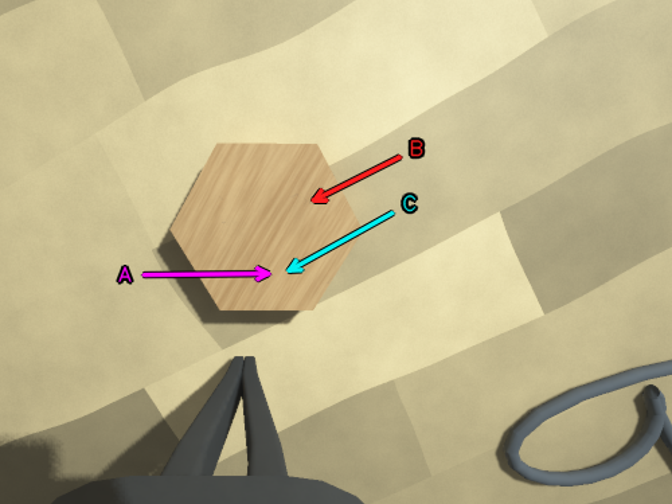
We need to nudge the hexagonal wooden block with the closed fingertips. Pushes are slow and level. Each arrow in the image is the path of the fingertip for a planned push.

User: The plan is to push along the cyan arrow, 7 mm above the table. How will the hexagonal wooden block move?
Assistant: It slides, and turns clockwise by about 35° (seen from above).
